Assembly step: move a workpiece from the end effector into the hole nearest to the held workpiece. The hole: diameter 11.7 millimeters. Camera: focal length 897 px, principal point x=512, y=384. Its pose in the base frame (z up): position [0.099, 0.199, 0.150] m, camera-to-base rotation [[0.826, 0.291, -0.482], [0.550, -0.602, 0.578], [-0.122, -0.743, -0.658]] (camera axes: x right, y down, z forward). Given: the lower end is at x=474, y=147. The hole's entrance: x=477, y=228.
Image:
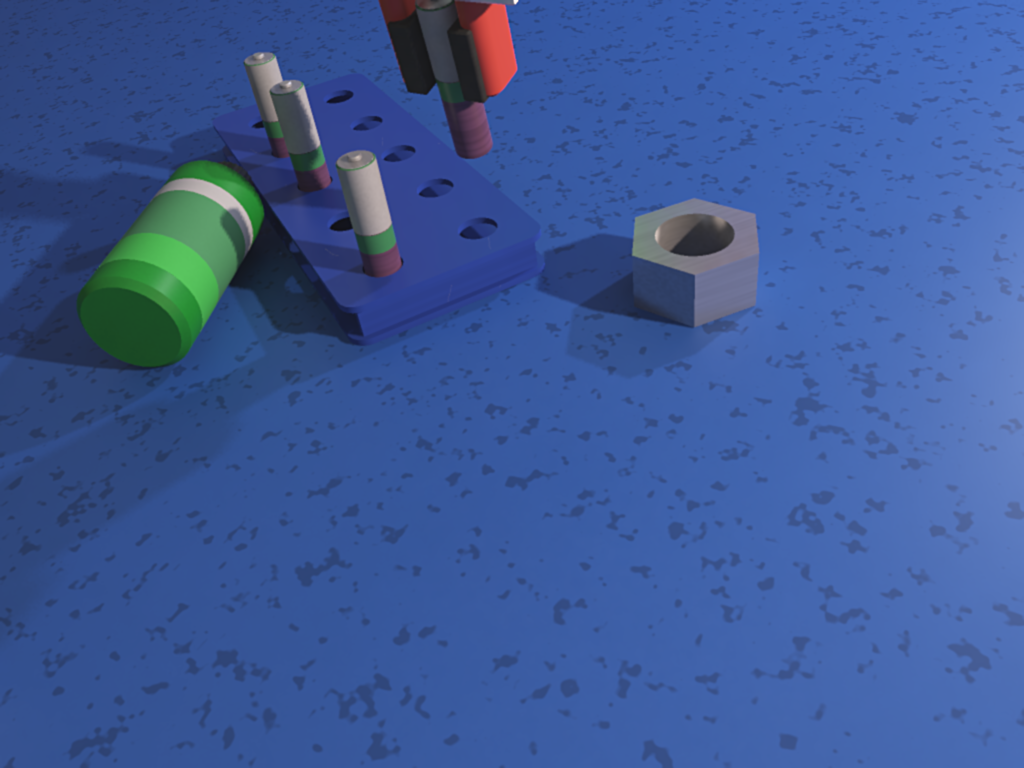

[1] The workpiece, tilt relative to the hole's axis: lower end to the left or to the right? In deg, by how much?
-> 4° right
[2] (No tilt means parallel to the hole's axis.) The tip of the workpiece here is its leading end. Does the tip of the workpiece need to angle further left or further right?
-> Further left
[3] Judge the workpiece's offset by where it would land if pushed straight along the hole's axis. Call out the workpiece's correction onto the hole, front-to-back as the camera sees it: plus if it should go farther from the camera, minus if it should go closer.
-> -3 mm
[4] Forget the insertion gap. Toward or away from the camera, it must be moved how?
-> Toward the camera
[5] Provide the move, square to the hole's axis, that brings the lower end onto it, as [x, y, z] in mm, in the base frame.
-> [-0.4, -3.9, 0.0]
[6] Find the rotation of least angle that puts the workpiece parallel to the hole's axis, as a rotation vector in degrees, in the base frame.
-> [-11, -3, 0]
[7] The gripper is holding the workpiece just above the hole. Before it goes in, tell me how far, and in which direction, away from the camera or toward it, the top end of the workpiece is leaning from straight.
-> 10 degrees, toward the camera
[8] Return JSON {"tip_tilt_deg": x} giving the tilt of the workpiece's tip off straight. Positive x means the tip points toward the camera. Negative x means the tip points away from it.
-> {"tip_tilt_deg": -10}
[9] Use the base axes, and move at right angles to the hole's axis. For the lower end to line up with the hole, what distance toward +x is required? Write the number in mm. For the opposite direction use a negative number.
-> 0
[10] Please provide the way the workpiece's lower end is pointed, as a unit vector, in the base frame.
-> [-0.06, 0.18, -0.98]
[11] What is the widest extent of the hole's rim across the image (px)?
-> 40
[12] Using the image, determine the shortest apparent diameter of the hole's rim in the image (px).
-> 21
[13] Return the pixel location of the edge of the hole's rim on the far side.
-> x=476, y=218
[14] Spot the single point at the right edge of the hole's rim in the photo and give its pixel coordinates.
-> x=497, y=224
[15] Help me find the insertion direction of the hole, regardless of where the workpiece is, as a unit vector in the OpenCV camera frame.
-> [0.12, 0.74, 0.66]
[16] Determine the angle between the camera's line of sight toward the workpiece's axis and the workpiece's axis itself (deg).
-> 54
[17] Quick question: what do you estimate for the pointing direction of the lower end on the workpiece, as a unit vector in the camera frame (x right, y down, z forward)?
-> [0.17, 0.60, 0.78]
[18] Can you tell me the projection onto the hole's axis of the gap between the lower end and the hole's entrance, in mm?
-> 24
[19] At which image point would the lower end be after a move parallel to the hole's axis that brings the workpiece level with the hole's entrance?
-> x=486, y=221
